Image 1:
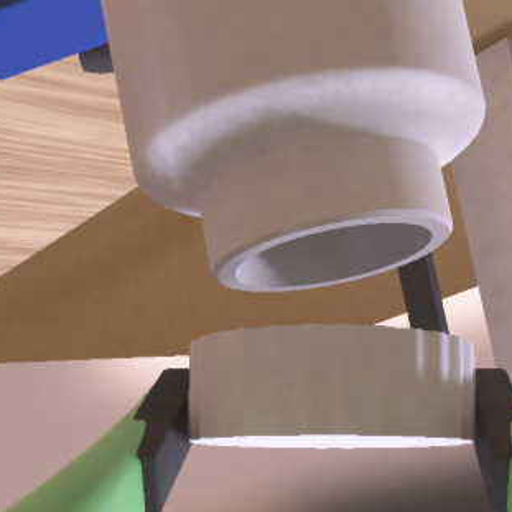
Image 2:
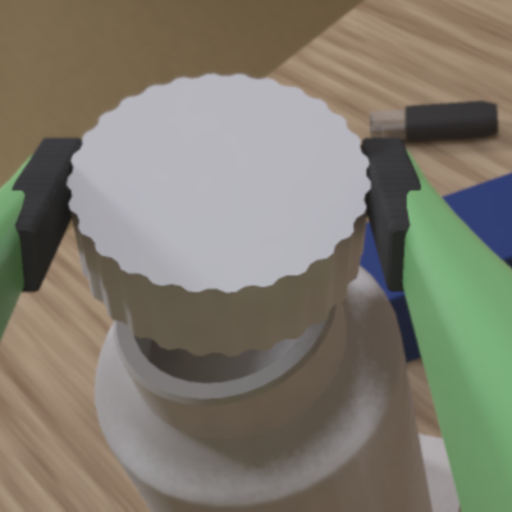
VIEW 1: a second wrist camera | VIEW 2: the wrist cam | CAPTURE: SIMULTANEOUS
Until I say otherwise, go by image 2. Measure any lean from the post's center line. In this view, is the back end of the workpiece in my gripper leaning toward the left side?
No
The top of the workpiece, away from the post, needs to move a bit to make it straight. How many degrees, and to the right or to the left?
11° to the left
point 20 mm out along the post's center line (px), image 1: (357, 365)
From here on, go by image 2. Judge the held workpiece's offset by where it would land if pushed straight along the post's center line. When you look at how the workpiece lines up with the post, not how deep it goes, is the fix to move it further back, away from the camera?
No
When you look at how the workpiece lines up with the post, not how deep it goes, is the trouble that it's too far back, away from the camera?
Yes
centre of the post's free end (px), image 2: (222, 300)
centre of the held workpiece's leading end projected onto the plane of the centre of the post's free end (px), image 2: (240, 288)
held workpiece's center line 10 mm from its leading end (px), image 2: (220, 199)
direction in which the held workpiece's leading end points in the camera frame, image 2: [0.00, 0.70, 0.71]
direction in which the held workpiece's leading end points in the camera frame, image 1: [0.00, -1.00, 0.09]
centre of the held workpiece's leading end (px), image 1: (333, 347)
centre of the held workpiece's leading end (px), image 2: (222, 237)
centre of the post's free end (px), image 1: (334, 257)
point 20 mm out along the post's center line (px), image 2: (196, 234)
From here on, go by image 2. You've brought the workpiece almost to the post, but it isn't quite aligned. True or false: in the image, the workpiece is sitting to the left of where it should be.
False
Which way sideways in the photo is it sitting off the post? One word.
right
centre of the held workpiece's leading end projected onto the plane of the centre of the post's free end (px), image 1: (315, 264)
